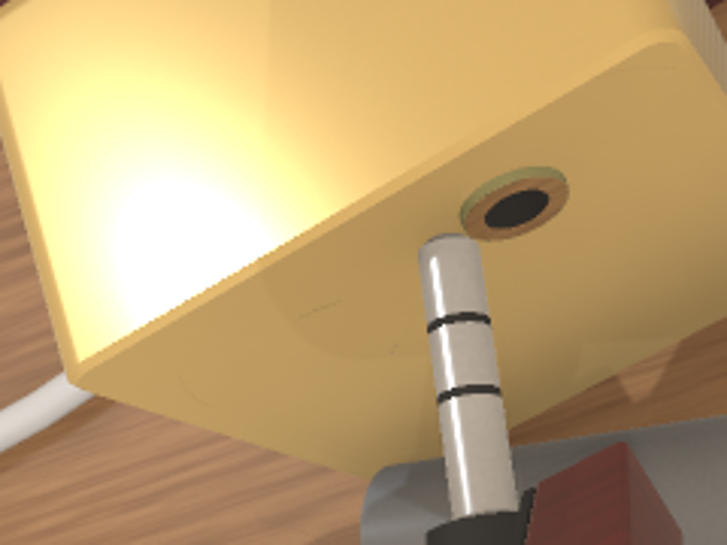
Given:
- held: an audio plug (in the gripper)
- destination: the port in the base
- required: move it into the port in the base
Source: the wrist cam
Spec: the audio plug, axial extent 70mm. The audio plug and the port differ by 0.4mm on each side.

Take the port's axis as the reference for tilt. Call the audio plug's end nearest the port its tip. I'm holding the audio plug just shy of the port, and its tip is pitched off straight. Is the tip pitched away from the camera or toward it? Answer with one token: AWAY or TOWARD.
TOWARD
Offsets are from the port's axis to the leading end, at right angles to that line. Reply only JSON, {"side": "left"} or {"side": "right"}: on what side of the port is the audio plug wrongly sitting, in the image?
{"side": "left"}
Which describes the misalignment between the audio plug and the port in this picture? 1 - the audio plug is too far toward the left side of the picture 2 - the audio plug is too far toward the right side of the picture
1
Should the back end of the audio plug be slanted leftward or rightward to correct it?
It should be slanted rightward.
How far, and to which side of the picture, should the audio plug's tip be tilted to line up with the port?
12° to the left
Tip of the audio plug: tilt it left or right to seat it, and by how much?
Left by 12°
